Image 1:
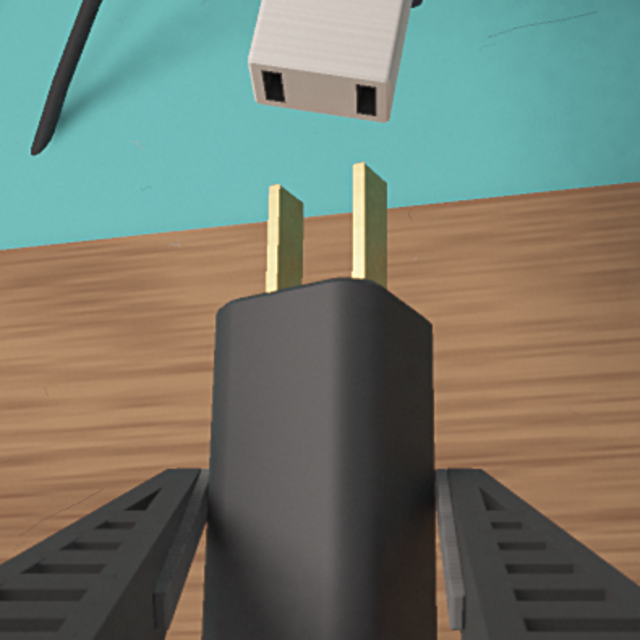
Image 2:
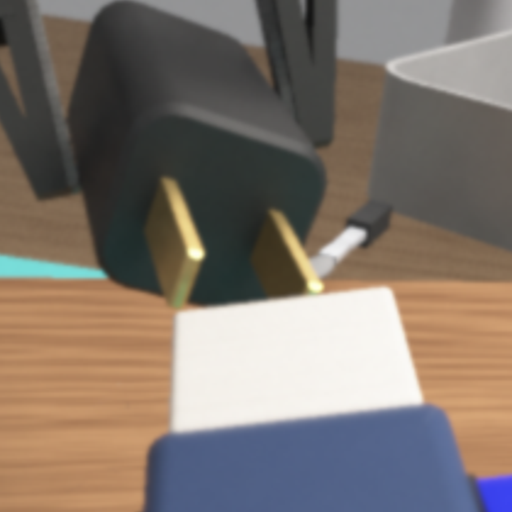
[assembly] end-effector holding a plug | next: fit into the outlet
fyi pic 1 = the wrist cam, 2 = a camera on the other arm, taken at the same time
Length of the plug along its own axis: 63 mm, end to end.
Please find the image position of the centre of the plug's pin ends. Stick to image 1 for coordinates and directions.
(328, 182)

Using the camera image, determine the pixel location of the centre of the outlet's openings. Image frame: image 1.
(319, 93)

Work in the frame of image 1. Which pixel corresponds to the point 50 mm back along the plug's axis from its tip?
(322, 559)

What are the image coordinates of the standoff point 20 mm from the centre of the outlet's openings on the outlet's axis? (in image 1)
(291, 227)

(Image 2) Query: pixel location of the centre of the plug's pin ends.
(246, 298)

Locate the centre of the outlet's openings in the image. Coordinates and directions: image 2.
(287, 353)

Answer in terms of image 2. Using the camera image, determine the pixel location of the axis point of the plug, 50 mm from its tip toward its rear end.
(171, 125)

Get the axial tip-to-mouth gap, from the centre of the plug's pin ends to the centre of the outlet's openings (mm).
12.4 mm

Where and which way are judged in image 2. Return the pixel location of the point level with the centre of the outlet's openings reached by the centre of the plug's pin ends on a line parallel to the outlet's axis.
(251, 365)

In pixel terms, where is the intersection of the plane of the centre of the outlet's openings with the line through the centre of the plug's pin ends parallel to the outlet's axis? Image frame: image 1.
(344, 100)

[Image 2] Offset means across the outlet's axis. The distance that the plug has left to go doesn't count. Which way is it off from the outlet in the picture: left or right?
Left

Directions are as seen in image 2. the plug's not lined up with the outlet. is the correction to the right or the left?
to the right

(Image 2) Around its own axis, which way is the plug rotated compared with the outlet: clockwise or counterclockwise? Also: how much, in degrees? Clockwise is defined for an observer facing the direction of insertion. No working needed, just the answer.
counterclockwise, 28°

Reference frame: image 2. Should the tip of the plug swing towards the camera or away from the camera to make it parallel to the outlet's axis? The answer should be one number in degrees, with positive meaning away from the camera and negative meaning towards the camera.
0

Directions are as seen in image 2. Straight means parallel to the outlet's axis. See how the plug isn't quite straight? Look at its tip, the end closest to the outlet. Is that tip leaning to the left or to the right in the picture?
Right

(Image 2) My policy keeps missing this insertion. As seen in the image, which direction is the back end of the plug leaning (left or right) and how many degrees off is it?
Left, 10 degrees

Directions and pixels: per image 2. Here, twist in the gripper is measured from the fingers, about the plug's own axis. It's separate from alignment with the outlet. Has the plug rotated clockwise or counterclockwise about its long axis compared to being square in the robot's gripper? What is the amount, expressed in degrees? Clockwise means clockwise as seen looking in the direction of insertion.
counterclockwise, 28°

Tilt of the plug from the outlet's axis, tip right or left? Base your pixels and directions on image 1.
left
